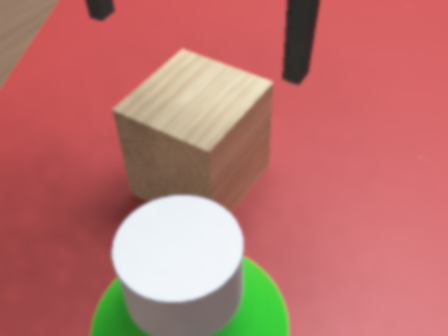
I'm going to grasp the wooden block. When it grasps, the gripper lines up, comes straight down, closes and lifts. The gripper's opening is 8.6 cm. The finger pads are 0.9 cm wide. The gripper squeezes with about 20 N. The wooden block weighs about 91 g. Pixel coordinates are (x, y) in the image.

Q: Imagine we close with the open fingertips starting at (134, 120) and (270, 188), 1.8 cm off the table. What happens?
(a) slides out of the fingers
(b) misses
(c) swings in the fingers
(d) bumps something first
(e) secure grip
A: e
